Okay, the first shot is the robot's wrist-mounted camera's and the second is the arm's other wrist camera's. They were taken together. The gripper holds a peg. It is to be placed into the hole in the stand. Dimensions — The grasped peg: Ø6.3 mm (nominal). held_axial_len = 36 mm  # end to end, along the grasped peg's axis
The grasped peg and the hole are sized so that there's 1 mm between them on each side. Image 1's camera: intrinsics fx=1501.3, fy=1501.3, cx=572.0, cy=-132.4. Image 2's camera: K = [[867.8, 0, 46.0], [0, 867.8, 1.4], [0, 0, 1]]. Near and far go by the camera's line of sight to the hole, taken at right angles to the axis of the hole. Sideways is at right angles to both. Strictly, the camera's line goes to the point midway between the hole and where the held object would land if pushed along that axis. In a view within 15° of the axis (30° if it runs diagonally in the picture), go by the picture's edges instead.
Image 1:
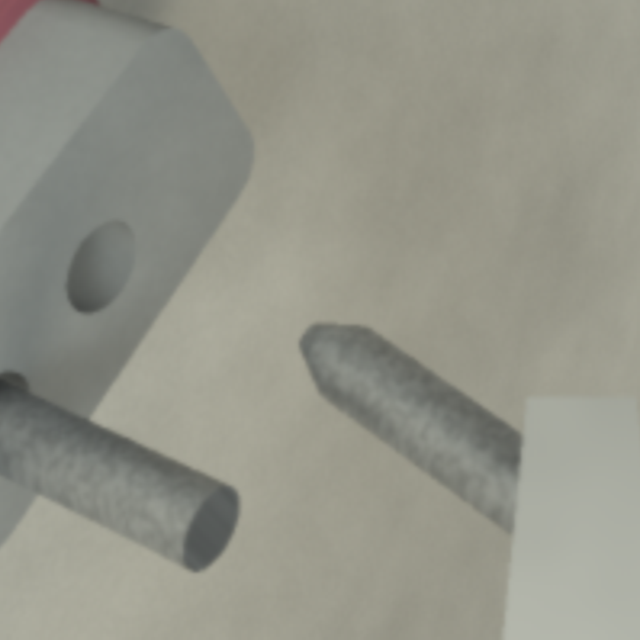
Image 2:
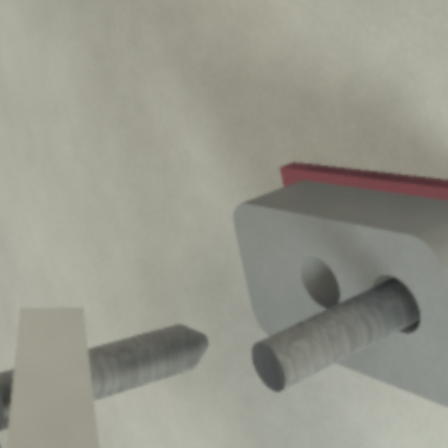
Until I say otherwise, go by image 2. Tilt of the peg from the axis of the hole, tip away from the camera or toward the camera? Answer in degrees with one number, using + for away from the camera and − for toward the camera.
13
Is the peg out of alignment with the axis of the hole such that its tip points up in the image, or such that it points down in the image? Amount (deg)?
down, 6°
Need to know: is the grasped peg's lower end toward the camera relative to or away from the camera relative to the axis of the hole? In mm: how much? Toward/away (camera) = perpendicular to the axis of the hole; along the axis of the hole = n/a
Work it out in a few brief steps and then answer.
Image 2: tip at (202, 341), hole at (319, 282)
Image 1: tip at (309, 335), hole at (102, 266)
Let g be the gap along the axis, d the offset away from image 2's camera, and s the offset downward in image 2
s ≈ 0.7 mm
In image 2 it looks 18.9 mm out along the axis: 0.8 g + 0.6 d = 18.9
In image 1 it looks -1.0 mm across the axis (down is positive): -0.99 d + 0.16 s = -1.0
Solving: g = 22.8 mm, d = 1.1 mm
So: away, 1.1 mm
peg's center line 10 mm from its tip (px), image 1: (405, 404)
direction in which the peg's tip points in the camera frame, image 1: [-0.82, -0.41, 0.39]
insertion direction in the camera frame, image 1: [-0.88, -0.18, 0.44]
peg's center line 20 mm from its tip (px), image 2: (94, 373)
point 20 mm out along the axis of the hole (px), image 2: (218, 328)
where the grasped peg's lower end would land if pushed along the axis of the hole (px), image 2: (318, 288)
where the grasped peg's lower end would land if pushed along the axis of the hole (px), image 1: (101, 253)
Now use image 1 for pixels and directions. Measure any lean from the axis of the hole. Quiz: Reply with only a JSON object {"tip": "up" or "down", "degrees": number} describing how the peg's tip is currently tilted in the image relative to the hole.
{"tip": "up", "degrees": 12}
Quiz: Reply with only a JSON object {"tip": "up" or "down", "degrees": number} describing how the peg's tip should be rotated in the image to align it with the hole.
{"tip": "down", "degrees": 12}
